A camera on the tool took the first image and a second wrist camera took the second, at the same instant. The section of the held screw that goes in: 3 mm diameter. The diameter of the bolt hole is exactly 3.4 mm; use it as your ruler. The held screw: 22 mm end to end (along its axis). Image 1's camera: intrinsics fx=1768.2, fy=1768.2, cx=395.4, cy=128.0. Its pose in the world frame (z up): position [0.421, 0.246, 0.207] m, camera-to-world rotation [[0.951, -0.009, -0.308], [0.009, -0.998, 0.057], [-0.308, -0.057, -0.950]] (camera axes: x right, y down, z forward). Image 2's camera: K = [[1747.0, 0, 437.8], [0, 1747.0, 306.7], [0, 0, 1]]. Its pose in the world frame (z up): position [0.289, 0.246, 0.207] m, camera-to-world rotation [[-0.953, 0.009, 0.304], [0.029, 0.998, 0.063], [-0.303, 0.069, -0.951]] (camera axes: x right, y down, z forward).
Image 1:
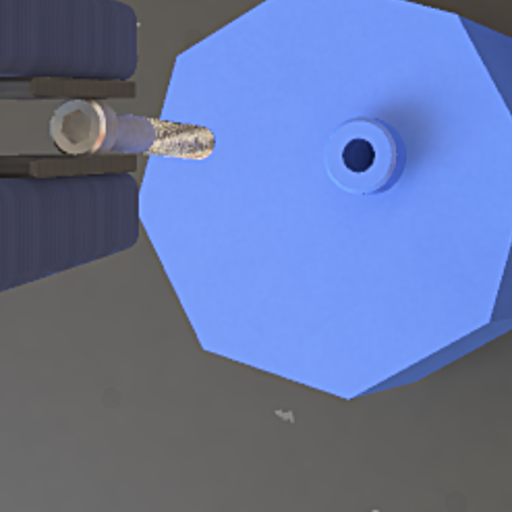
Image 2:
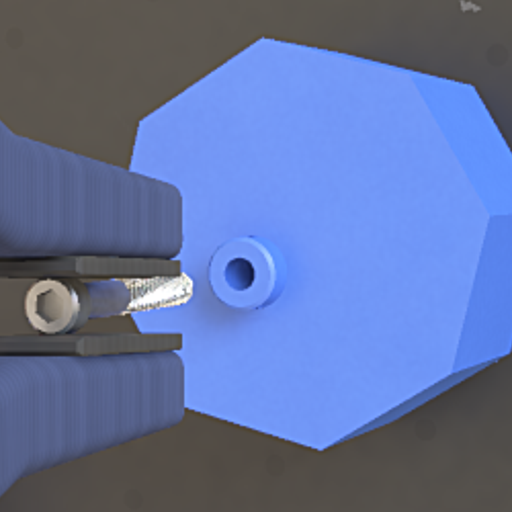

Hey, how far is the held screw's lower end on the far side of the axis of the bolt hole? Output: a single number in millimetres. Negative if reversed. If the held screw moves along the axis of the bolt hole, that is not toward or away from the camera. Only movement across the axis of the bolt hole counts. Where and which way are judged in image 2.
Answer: -6

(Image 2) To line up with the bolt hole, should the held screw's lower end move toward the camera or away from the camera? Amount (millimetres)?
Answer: Away, 6 mm
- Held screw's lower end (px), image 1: (200, 142)
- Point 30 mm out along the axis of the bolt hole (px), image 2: (98, 291)

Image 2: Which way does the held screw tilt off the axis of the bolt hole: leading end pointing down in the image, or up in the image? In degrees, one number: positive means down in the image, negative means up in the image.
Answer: -0.2
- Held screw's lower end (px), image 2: (178, 288)
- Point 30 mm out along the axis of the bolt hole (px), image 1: (240, 139)
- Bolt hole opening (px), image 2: (239, 274)
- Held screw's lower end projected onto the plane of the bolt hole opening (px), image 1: (306, 155)
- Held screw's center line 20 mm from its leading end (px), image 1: (90, 128)
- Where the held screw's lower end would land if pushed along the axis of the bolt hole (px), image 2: (289, 273)
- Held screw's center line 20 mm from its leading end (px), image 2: (64, 304)
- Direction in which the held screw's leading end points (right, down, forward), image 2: [0.30, -0.07, 0.95]
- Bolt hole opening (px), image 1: (358, 155)

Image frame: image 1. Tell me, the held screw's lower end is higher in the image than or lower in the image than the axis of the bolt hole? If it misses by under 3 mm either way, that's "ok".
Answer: ok

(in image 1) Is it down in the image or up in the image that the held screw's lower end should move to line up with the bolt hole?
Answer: Up
